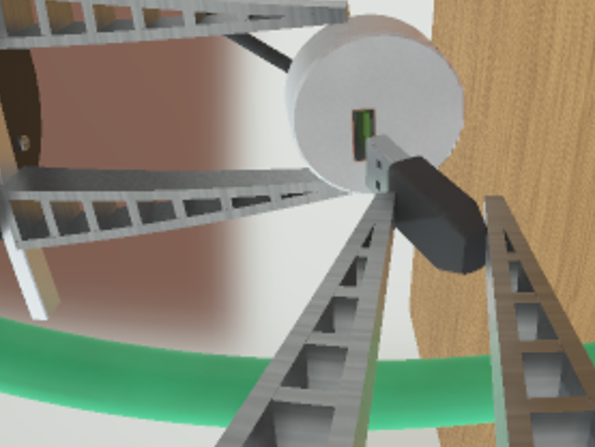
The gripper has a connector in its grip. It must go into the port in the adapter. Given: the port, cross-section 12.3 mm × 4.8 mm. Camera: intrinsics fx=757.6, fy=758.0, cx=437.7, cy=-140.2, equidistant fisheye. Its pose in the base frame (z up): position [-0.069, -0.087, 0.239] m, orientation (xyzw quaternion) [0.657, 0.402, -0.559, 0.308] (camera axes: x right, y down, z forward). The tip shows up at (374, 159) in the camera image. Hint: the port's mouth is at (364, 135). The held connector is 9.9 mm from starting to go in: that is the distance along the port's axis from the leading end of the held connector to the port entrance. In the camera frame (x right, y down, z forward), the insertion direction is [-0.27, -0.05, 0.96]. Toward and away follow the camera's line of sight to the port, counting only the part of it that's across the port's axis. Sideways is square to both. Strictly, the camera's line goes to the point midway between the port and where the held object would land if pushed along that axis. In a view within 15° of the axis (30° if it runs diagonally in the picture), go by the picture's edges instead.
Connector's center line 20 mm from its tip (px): (425, 207)
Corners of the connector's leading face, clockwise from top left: (366, 137), (385, 133), (383, 180), (364, 185)
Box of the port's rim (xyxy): [352, 109, 375, 161]
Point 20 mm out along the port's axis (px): (382, 174)
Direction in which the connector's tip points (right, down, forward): [-0.54, -0.15, 0.83]
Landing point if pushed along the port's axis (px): (366, 141)
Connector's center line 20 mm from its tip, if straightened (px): (395, 203)
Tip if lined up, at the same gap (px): (372, 153)

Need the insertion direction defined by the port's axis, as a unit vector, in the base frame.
[-0.53, -0.85, 0.09]

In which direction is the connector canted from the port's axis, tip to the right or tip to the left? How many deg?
14 degrees left

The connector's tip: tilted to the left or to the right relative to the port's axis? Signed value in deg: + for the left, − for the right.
+14

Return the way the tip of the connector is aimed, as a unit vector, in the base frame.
[-0.57, -0.73, 0.38]

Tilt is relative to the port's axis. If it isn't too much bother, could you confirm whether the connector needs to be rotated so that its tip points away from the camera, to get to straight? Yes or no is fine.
Yes

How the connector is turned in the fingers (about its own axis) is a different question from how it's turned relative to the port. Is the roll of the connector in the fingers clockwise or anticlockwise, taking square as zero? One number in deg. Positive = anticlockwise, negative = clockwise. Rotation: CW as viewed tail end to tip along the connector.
-2
